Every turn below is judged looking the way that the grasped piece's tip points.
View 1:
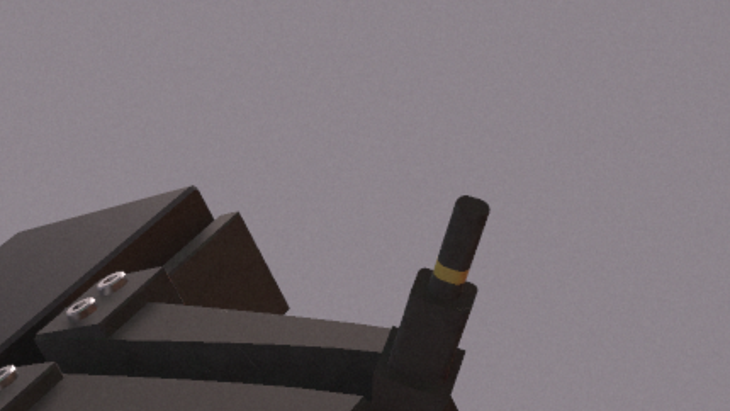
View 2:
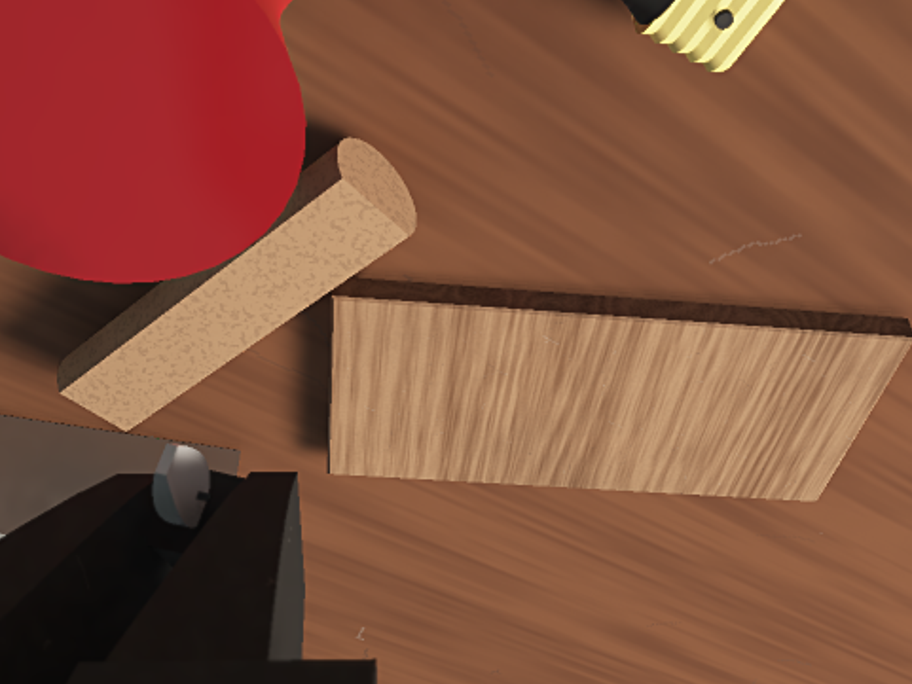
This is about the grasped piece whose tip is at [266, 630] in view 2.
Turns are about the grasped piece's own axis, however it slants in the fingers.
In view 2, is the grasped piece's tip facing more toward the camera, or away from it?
Away
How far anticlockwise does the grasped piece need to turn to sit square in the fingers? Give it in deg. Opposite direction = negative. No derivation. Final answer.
15
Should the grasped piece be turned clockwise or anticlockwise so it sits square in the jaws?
Anticlockwise
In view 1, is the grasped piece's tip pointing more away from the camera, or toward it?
Toward
